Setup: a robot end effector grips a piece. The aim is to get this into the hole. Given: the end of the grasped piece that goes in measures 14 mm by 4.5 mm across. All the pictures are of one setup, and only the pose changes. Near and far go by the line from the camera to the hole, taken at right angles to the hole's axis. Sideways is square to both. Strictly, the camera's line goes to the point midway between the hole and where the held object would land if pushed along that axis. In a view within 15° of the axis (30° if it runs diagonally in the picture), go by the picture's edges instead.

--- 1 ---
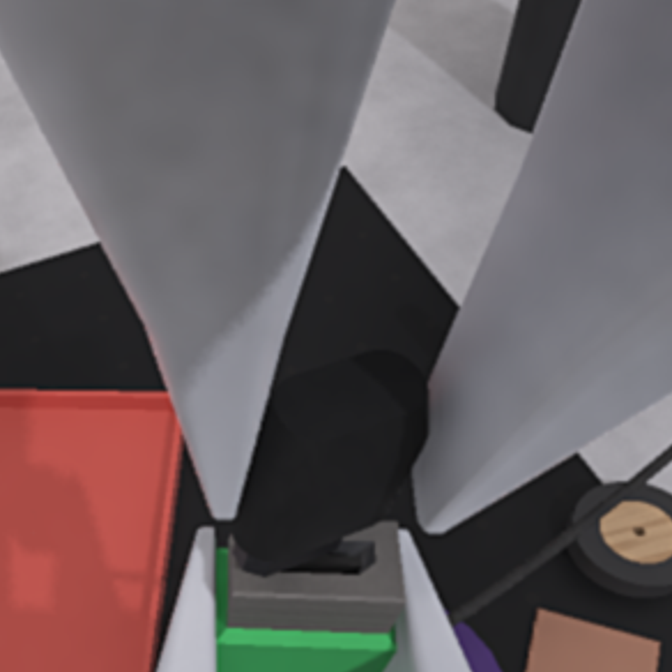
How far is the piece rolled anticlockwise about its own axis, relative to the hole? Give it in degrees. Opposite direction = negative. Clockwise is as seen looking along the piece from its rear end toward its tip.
+27
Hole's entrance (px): (317, 556)
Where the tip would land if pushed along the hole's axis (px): (290, 555)

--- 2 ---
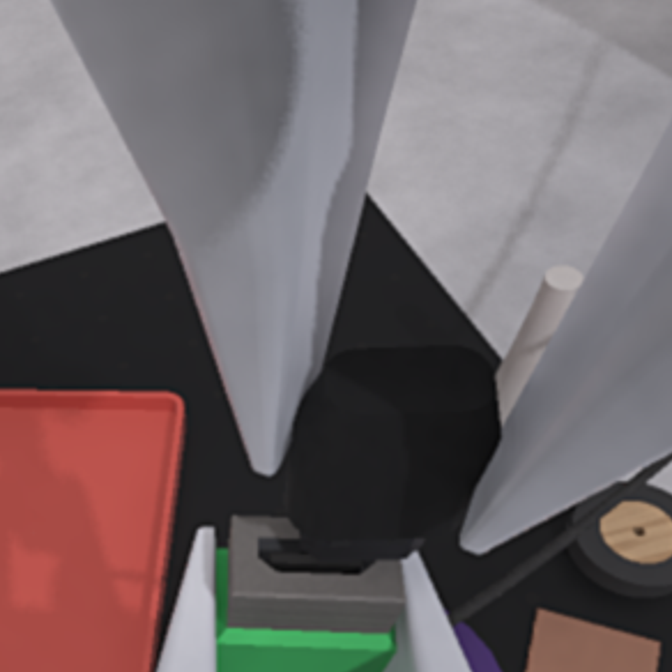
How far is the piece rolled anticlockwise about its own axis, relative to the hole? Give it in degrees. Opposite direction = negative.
+2
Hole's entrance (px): (317, 556)
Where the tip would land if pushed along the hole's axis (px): (354, 559)

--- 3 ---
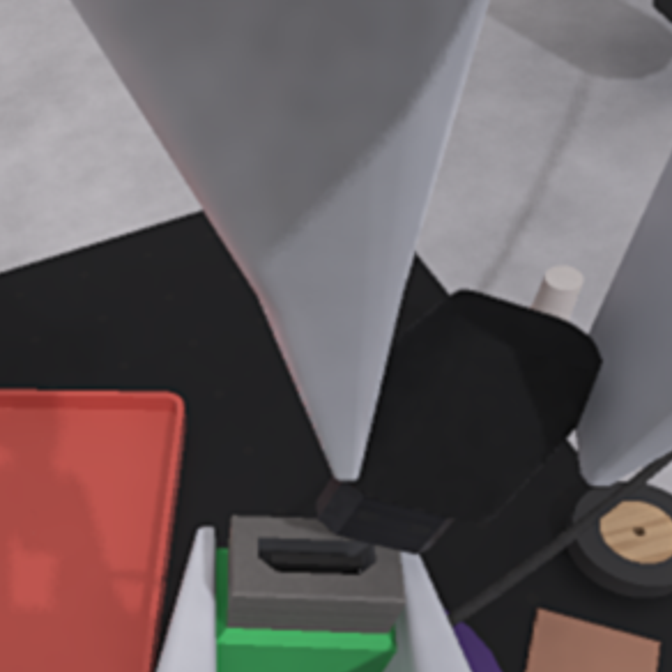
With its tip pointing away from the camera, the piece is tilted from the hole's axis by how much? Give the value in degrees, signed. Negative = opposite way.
-16
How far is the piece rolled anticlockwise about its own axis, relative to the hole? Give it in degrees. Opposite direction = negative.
-2
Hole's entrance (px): (317, 556)
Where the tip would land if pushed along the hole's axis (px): (361, 559)

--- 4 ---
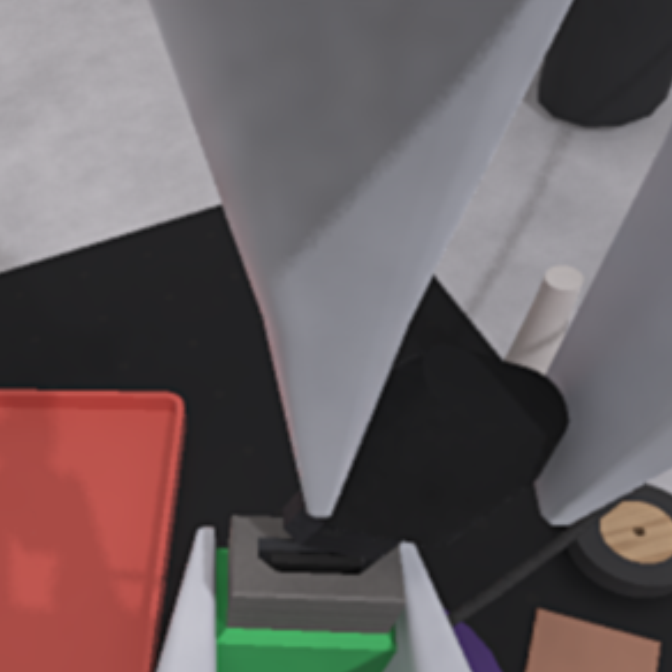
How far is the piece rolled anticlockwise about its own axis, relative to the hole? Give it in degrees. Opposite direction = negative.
0
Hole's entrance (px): (317, 556)
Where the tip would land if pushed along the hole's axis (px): (330, 556)
